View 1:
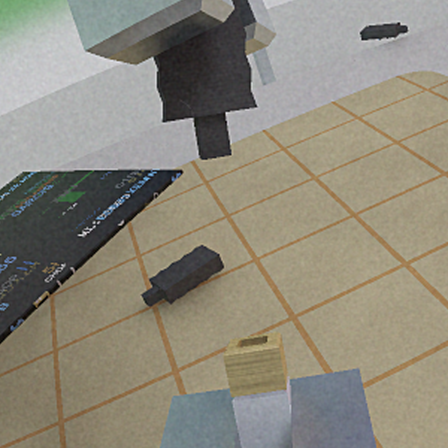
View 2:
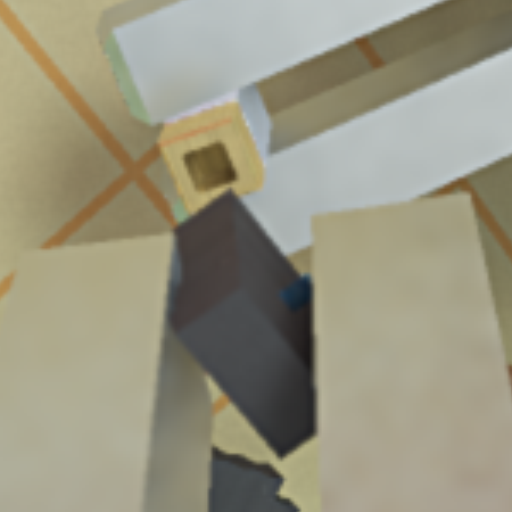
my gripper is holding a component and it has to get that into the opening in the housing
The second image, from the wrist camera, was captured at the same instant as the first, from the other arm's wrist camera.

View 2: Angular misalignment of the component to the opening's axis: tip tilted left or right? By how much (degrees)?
left, 4°
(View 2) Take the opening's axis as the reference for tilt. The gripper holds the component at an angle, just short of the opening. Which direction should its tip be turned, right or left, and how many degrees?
Right, 4 degrees
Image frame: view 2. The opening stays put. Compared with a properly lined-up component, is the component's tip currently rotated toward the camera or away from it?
The tip is rotated 5° away from the camera.
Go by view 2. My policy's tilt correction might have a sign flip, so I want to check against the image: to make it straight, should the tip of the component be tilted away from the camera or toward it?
The tip should be tilted toward the camera.
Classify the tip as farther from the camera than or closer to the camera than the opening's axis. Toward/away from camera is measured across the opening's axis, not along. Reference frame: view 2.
closer
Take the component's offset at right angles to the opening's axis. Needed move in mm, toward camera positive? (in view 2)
-3.1 mm
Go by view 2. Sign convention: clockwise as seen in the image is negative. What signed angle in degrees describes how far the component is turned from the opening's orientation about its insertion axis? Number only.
16
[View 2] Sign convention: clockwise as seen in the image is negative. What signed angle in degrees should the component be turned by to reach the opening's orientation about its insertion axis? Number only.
-16
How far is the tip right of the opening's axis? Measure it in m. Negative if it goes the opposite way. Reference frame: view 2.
0.0045
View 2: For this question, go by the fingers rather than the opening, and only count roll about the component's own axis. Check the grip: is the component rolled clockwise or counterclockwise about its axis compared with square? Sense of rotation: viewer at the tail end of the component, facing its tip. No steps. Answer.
counterclockwise
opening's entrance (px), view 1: (252, 341)
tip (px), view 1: (215, 157)
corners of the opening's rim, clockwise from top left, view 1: (239, 340), (268, 335), (266, 343), (236, 347)
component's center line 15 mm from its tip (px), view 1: (198, 47)
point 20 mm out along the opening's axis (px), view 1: (227, 207)
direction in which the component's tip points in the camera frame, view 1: [0.15, 0.96, 0.22]
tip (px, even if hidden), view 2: (245, 246)
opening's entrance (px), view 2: (210, 167)
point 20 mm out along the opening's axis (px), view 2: (192, 239)
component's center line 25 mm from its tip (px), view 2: (259, 358)
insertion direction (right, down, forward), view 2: [0.05, -0.17, 0.98]
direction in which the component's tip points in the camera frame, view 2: [-0.04, -0.10, 0.99]
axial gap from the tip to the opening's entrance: 0.0271 m
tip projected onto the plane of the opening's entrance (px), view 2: (260, 147)
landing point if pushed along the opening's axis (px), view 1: (251, 351)
